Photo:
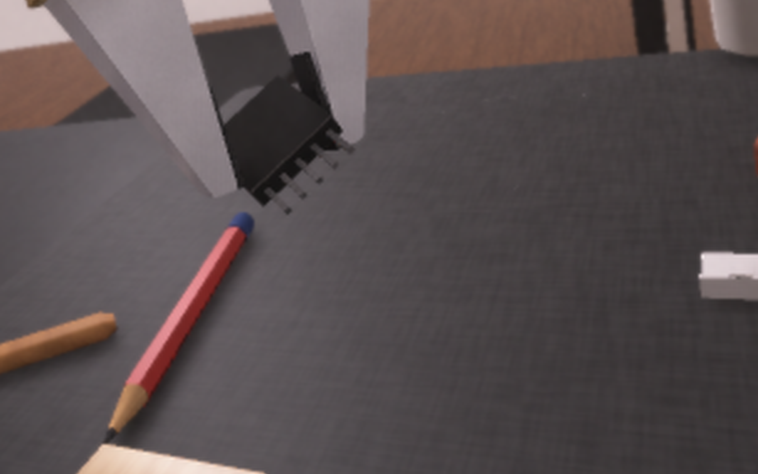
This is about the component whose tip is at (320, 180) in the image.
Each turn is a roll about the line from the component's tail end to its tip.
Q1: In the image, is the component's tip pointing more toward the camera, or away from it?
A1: Toward
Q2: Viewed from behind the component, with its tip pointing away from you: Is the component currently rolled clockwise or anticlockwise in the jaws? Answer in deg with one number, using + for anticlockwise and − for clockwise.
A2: -27
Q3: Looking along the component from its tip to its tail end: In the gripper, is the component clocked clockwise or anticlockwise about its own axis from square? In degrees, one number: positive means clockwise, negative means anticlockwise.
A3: -27
